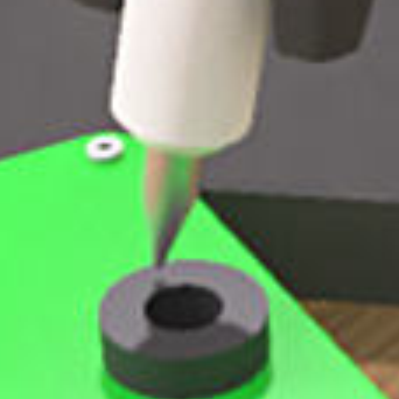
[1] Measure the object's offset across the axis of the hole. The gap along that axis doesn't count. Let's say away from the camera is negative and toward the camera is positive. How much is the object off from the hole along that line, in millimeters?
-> -5.7 mm
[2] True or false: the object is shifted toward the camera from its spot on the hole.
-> False
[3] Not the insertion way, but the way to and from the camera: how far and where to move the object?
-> 5.7 mm closer to the camera
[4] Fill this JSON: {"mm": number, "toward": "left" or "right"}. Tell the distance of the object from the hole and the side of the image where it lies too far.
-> {"mm": 2.3, "toward": "left"}
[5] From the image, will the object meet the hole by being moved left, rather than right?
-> No
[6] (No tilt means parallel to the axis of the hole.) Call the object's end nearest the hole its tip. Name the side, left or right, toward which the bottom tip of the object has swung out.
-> left
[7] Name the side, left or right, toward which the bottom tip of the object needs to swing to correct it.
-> right
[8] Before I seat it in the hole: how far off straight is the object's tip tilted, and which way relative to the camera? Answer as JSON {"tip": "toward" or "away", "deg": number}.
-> {"tip": "toward", "deg": 2}
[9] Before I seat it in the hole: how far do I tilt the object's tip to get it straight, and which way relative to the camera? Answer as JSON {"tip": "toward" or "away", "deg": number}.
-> {"tip": "away", "deg": 2}
